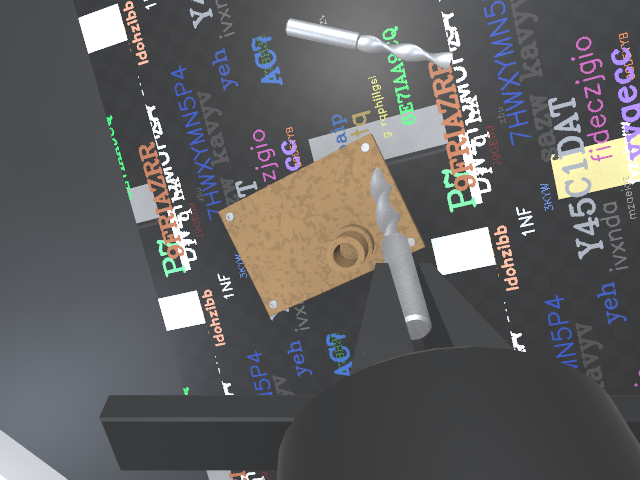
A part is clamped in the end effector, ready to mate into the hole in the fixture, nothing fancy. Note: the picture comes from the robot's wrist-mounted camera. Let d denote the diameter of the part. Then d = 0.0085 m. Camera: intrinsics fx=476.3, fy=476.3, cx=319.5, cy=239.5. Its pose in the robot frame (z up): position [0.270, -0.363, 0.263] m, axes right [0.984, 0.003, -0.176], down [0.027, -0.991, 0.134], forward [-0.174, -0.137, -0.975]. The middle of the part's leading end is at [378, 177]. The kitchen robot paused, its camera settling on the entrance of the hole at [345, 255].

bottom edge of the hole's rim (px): [345, 267]
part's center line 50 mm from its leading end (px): [395, 246]
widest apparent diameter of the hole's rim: 25 px
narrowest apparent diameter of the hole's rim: 24 px
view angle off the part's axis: 26°
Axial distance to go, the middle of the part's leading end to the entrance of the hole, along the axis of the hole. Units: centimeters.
Hard to tell when looking along the axis: probably 0.00 to 2.30 cm. A look from the side would help.
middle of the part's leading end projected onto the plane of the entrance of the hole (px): [380, 176]
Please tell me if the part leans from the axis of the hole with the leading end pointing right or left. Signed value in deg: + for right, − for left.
-9
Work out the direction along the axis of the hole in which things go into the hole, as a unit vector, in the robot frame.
[0.00, 0.00, -1.00]
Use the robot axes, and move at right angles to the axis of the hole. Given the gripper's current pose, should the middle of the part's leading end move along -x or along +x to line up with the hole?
-x
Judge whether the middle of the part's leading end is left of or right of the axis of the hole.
right
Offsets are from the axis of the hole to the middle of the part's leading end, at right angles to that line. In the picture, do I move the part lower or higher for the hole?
Move it lower in the picture.
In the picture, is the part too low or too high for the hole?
It's too high in the picture.
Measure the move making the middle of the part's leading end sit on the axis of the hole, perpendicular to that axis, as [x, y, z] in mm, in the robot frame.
[-15.0, -35.1, 0.0]
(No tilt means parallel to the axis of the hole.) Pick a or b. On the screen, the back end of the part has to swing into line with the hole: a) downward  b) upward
b
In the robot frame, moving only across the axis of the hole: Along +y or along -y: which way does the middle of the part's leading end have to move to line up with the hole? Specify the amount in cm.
-y, 3.51 cm
